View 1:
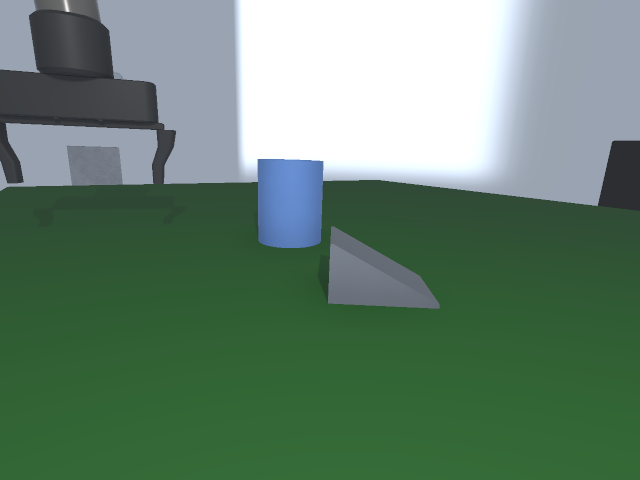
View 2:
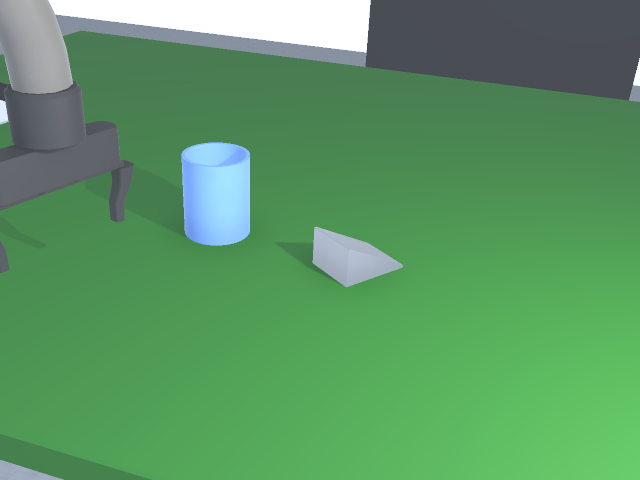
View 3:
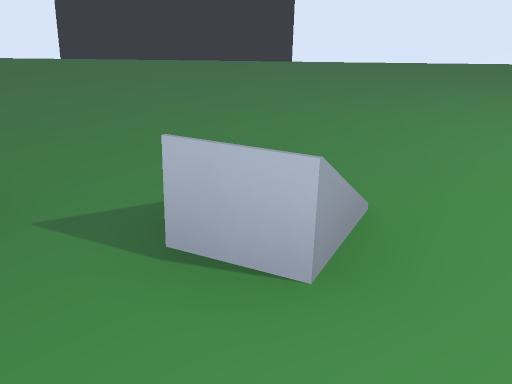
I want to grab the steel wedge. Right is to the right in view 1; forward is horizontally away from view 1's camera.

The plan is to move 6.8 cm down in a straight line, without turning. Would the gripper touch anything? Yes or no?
Yes
